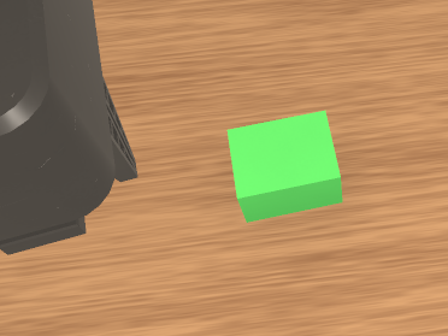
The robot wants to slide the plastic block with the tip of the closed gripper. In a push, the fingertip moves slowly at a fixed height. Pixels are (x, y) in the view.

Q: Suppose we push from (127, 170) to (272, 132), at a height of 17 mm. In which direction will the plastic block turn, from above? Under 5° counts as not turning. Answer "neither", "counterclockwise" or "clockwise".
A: clockwise

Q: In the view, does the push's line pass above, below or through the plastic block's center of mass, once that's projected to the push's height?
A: Above it

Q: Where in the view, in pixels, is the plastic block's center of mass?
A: (285, 166)
